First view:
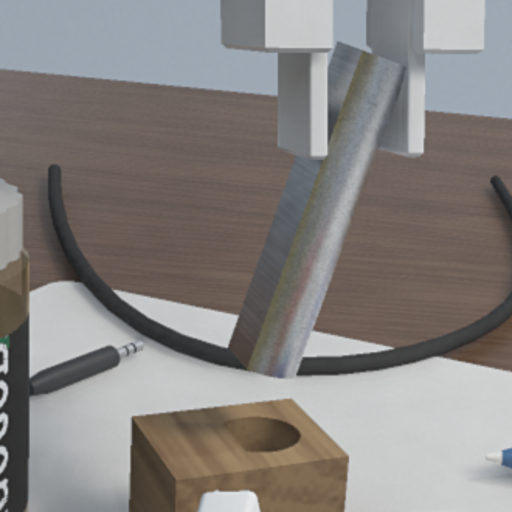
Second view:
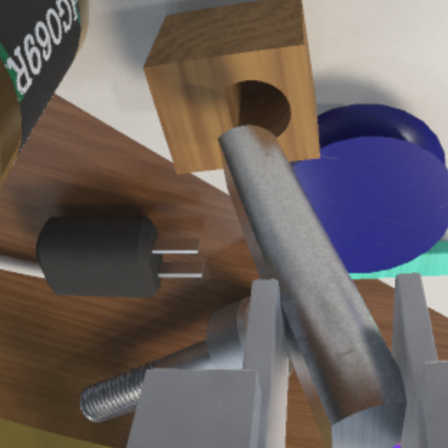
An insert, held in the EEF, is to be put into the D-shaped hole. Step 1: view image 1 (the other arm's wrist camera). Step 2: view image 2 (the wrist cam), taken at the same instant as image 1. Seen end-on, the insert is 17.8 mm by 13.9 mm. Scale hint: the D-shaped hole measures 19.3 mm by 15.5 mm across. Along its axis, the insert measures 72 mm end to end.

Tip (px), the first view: (257, 362)
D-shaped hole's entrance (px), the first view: (258, 434)
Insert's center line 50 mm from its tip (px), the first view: (334, 151)
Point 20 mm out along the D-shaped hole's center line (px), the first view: (263, 351)
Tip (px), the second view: (243, 158)
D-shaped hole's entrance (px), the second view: (252, 113)
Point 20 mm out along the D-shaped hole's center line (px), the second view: (248, 161)
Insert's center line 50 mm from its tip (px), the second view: (315, 324)
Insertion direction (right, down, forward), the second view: [0.00, -0.64, 0.77]
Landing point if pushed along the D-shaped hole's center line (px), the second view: (247, 116)
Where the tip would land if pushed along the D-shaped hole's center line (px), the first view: (253, 435)
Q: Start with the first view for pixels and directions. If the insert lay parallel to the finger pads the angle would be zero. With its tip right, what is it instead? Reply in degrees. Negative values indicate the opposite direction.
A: -18.8
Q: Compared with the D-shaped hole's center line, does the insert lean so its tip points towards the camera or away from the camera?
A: Towards
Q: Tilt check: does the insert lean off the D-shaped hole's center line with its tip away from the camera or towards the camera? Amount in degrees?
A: Towards, 6.4°
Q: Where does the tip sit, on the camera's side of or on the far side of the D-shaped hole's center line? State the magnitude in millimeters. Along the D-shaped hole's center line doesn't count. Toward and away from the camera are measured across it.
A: Camera's side, 1.1 mm
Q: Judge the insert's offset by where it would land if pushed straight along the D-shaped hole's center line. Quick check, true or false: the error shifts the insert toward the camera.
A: True
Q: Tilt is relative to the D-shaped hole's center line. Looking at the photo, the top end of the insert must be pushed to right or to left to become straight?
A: left
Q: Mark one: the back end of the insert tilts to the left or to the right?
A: right
